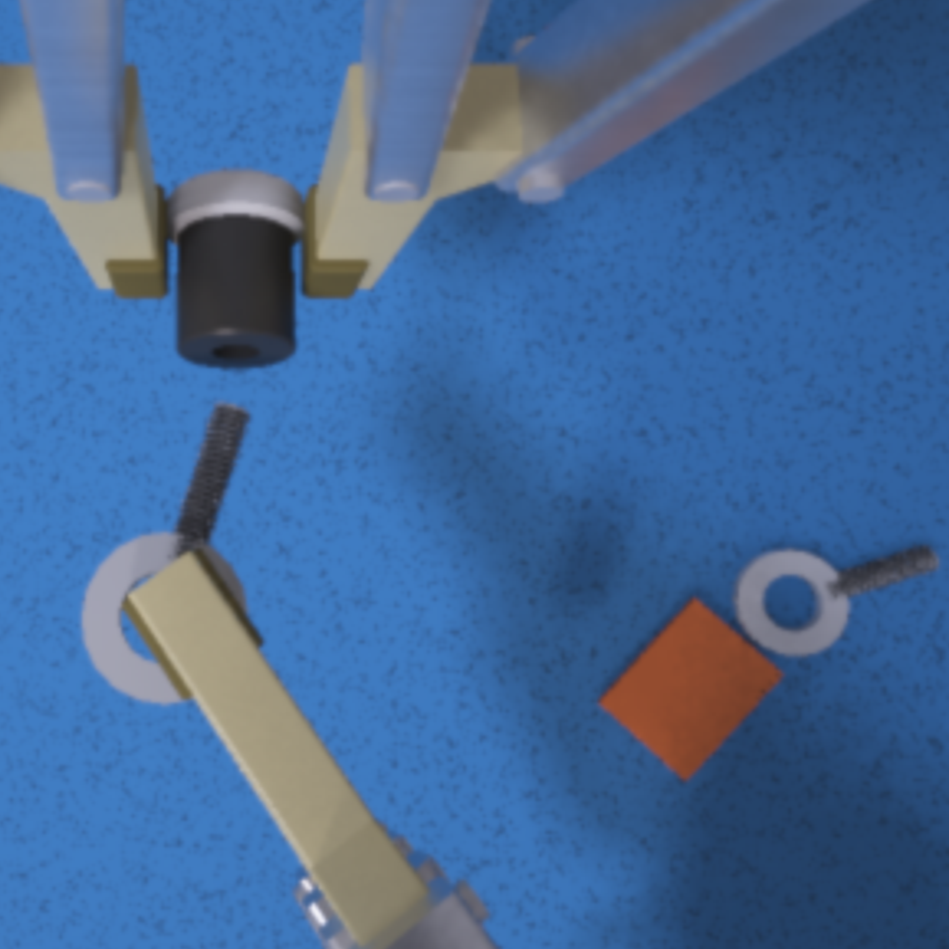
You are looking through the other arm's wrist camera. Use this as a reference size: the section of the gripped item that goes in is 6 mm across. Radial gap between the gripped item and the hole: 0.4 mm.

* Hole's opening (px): [236, 352]
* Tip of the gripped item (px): [233, 409]
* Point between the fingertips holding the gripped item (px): [160, 579]
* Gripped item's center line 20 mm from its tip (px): [190, 541]
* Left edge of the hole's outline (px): [211, 352]
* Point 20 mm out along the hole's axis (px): [236, 493]
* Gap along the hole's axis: 6.3 mm
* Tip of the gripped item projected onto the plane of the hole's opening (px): [233, 367]

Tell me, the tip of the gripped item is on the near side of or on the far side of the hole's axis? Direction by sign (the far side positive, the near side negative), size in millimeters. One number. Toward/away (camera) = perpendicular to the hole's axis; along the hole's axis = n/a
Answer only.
7.3

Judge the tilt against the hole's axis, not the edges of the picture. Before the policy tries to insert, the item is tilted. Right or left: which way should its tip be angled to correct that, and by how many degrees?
Left, 17.8 degrees

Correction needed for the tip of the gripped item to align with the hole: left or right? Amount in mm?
0.5 mm right
